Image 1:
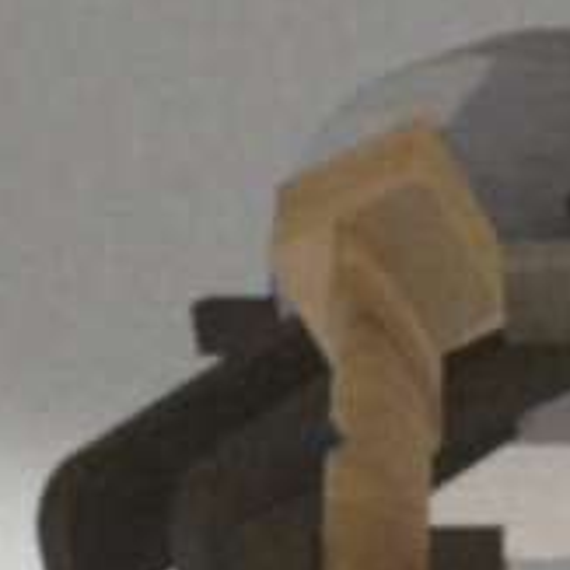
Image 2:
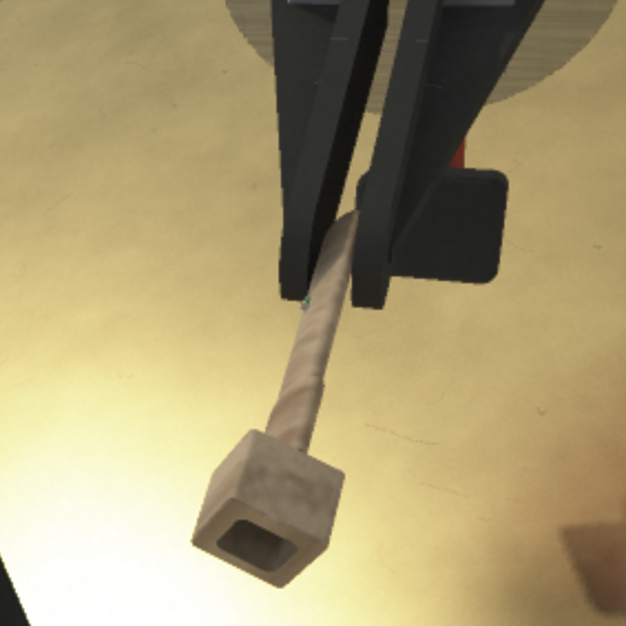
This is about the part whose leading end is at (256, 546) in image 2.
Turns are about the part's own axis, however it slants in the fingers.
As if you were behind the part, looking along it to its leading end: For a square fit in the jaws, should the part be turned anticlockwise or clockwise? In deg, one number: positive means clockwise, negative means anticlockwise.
28
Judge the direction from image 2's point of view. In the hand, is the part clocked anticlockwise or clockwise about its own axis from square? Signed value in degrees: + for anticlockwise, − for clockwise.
-28
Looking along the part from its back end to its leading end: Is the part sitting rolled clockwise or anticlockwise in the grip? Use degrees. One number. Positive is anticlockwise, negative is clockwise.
28
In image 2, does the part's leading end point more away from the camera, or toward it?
toward
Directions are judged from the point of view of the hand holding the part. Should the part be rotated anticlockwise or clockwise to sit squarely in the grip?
clockwise
